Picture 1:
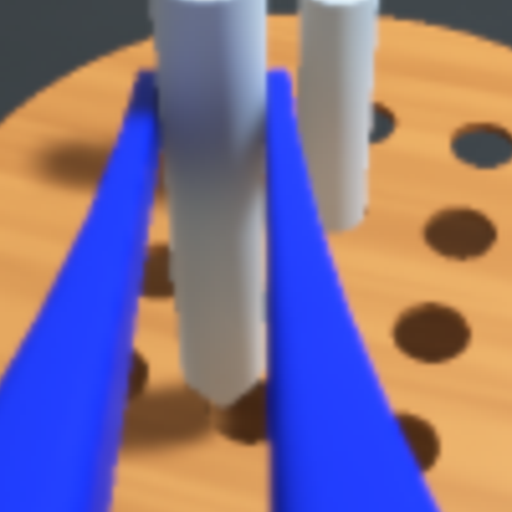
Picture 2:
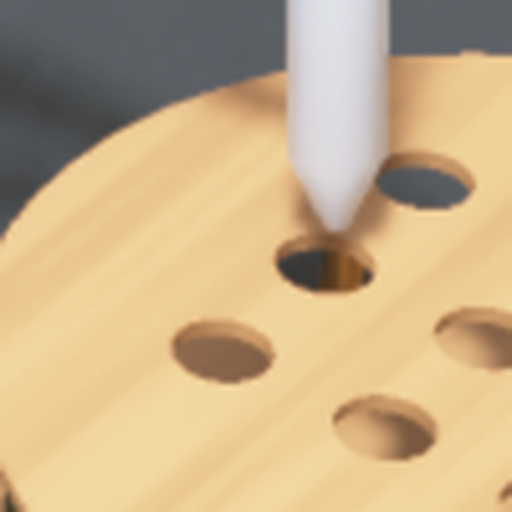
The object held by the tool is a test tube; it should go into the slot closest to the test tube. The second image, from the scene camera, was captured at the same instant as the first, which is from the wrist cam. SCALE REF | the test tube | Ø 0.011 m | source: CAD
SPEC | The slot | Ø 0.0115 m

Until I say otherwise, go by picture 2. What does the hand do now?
Swing the test tube's back end 7° right, pivoting on its tip. Move the test tube 0.5 mm left and 3.5 mm to the near side. Then push it straight in.
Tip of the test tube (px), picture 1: [223, 398]
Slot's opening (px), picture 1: [249, 410]
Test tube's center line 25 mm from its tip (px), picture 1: [219, 298]
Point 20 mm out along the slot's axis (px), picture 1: [248, 320]
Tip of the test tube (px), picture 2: [336, 224]
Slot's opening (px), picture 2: [325, 264]
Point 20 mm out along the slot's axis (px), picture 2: [347, 119]
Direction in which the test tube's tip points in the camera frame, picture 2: [0.11, 0.79, 0.61]
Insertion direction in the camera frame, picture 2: [0.00, 0.76, 0.65]
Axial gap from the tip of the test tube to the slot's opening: 3.1 mm
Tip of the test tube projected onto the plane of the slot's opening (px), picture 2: [332, 246]
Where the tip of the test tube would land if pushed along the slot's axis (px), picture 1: [223, 411]
